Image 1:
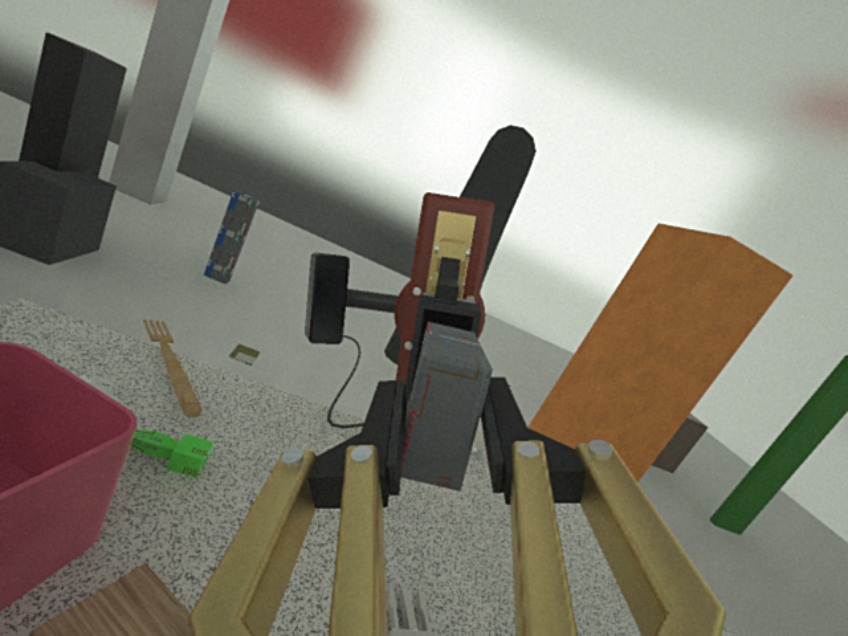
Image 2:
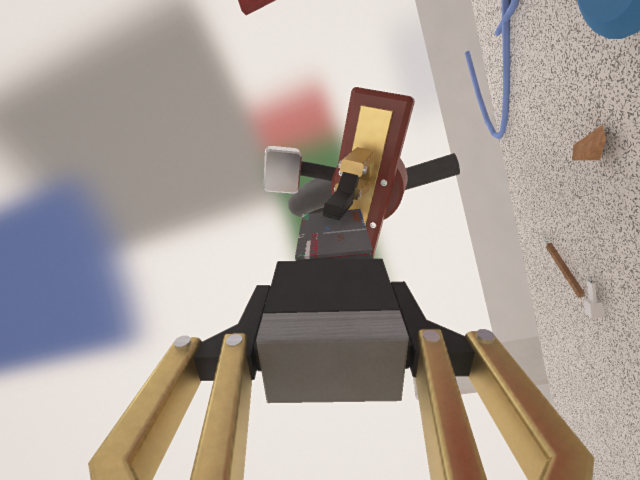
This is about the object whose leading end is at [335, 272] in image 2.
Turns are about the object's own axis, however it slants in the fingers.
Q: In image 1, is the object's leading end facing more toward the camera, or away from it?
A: away

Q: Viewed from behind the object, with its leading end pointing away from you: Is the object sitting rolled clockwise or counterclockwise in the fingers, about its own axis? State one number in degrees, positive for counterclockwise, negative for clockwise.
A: -16

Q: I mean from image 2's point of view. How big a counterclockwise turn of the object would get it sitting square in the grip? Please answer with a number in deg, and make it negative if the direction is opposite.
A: -16

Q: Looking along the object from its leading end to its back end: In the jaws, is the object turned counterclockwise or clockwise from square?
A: counterclockwise

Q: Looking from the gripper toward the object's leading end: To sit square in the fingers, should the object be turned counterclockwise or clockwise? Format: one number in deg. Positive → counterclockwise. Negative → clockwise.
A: 16
